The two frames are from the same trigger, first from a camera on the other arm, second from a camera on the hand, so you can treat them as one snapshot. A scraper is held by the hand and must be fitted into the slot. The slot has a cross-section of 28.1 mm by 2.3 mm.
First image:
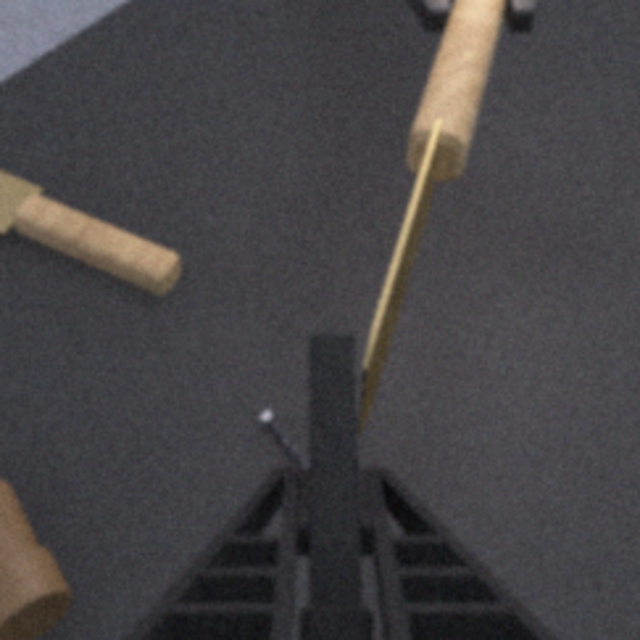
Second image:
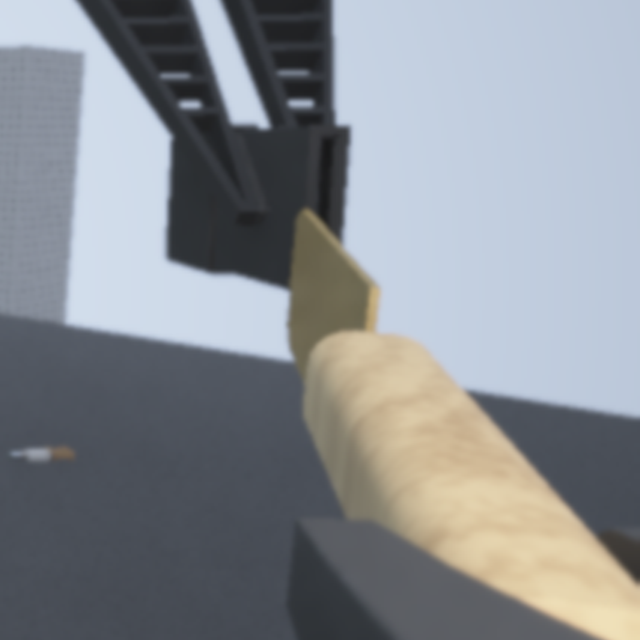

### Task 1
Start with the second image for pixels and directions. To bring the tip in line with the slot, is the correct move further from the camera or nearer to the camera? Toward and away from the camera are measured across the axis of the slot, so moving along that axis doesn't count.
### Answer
further
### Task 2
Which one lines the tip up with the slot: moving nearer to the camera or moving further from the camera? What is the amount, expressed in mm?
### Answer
further, 4 mm
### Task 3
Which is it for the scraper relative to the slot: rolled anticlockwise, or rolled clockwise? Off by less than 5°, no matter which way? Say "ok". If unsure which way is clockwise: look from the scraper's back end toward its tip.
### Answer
ok
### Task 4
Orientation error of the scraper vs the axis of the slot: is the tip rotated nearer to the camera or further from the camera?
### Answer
further
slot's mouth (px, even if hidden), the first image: [330, 383]
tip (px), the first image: [362, 402]
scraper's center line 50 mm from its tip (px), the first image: [416, 221]
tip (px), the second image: [293, 271]
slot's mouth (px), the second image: [325, 211]
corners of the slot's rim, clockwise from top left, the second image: [324, 139], [336, 138], [326, 282], [314, 282]
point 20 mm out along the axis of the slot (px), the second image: [381, 218]
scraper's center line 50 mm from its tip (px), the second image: [337, 342]
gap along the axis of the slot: 2 mm
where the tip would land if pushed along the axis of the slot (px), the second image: [287, 270]
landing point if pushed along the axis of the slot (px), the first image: [362, 414]
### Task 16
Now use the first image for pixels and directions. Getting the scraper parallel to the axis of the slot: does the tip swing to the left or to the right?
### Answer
right
